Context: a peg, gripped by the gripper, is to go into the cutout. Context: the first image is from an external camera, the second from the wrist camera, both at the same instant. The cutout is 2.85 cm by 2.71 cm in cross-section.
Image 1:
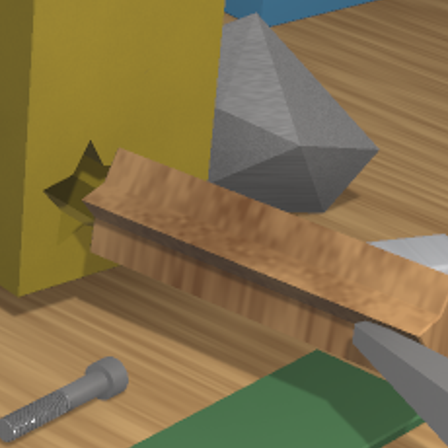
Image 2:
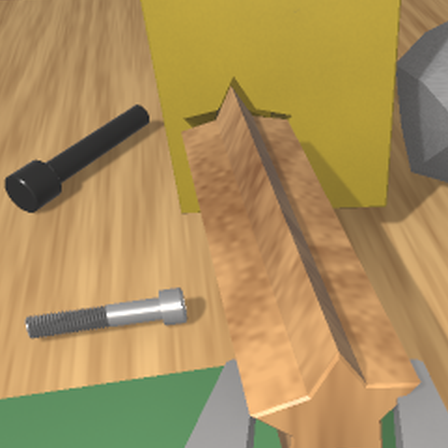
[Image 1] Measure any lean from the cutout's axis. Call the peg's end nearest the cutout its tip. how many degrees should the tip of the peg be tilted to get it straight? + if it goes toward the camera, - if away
-10°
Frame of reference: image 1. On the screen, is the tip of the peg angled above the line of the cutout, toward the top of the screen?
No
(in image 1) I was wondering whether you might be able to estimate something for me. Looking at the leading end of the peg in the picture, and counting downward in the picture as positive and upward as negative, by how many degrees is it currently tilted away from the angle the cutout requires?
+7°
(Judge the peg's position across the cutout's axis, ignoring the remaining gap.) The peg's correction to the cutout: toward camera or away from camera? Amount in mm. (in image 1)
Away from camera, 1.7 mm.
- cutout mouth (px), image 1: (86, 194)
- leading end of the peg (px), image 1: (113, 199)
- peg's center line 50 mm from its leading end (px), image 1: (280, 266)
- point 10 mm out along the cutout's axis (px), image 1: (112, 209)
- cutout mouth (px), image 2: (239, 134)
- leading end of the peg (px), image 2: (236, 141)
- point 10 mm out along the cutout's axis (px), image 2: (238, 152)
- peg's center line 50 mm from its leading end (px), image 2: (277, 253)
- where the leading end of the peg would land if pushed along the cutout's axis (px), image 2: (238, 123)
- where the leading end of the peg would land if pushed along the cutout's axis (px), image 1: (87, 184)
